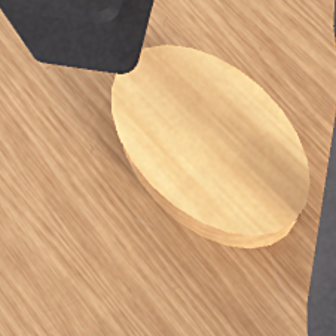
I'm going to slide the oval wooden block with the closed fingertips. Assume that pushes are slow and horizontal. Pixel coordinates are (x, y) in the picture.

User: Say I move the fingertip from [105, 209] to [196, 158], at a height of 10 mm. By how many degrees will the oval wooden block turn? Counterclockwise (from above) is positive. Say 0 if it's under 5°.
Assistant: 0
